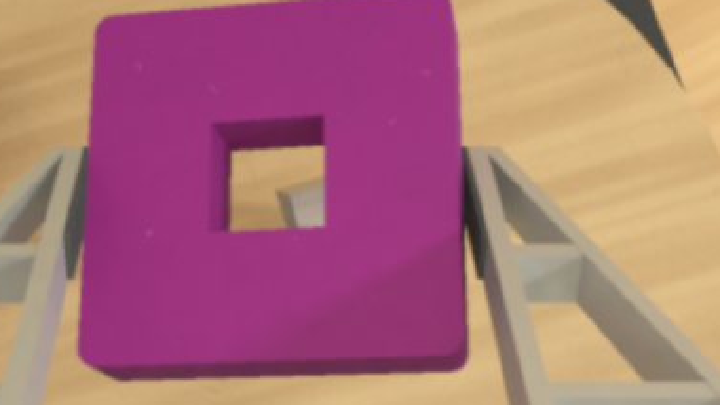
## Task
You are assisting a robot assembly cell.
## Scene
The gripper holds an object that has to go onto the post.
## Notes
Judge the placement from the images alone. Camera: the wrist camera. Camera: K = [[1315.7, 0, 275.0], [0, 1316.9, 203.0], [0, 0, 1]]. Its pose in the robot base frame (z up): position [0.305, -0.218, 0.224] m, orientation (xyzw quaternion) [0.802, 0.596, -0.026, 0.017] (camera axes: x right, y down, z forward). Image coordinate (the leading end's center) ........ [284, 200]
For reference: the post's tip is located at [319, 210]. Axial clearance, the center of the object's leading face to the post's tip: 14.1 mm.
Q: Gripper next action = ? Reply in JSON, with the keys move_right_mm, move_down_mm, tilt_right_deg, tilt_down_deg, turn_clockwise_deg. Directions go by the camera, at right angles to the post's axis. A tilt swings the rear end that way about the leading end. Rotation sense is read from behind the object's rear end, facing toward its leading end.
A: {"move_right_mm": 2.8, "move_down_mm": -2.1, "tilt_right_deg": 4, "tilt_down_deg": 4, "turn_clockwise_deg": -15}
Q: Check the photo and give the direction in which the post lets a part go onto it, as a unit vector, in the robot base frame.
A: [0.25, 0.00, -0.97]
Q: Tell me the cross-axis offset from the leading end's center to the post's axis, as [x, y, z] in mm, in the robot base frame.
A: [-1.2, 3.3, -0.3]
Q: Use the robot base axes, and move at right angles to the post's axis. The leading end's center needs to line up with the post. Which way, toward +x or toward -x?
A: -x
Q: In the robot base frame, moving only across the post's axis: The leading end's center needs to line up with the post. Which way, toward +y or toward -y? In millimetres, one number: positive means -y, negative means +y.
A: -3.3
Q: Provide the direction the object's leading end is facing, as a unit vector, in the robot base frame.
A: [0.33, 0.06, -0.94]
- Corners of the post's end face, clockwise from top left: [289, 194], [336, 180], [349, 226], [302, 240]
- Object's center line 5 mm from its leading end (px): [275, 187]
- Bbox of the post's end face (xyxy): [289, 180, 349, 240]
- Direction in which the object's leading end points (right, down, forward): [0.21, 0.30, 0.93]
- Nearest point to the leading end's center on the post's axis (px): [307, 182]
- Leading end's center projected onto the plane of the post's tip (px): [297, 226]
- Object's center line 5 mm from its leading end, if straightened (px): [278, 189]
